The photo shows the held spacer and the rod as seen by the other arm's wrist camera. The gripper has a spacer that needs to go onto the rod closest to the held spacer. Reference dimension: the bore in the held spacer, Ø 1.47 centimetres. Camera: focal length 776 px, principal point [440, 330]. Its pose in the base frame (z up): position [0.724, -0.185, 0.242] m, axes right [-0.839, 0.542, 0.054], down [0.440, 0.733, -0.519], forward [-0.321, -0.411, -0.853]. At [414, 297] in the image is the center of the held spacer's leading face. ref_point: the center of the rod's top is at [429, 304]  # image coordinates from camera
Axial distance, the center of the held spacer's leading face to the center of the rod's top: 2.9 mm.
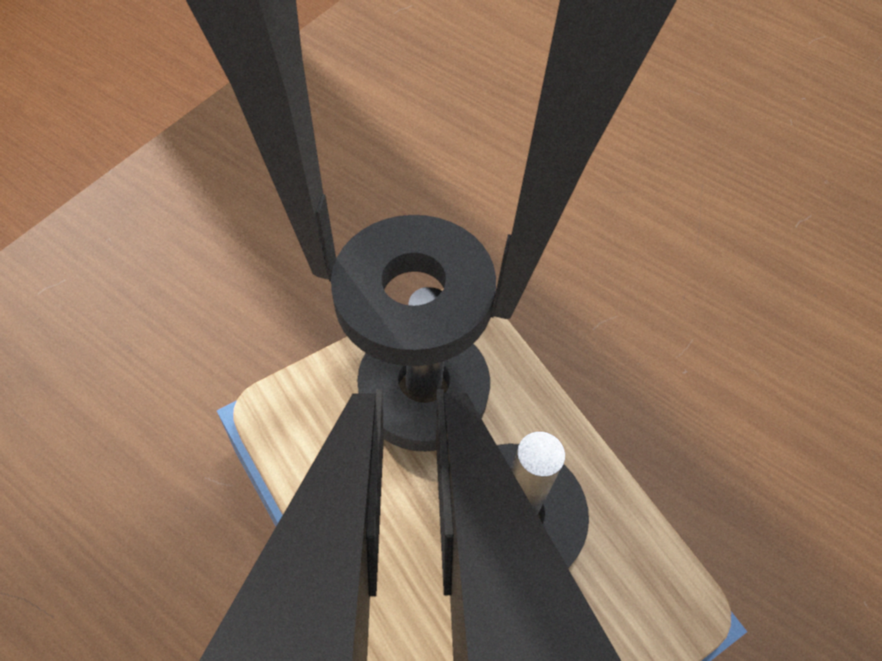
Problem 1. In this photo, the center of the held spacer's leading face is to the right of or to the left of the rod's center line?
Left
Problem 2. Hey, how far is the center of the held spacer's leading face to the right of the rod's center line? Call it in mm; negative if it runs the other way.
-4
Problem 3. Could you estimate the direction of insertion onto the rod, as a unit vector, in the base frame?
[0.00, 0.00, -1.00]
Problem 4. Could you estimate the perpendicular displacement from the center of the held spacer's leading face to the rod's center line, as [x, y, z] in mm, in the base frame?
[-3.2, 2.1, 0.0]
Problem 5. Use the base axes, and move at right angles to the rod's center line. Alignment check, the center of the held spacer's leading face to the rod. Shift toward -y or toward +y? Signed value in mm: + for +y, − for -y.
2
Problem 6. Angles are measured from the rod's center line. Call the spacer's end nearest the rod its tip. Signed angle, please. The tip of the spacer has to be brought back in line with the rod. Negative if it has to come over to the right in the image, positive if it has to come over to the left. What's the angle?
2°
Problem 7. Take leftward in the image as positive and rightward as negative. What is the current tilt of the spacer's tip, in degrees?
-2°
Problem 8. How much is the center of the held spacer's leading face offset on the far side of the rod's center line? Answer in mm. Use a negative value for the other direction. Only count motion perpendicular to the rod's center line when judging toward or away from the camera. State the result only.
0
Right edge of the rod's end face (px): [451, 305]
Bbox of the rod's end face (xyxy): [408, 286, 451, 322]
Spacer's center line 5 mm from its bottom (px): [413, 285]
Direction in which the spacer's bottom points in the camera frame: [-0.01, 0.53, 0.85]
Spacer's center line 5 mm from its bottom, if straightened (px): [414, 285]
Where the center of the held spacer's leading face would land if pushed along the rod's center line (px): [413, 303]
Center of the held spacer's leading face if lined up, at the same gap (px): [430, 297]
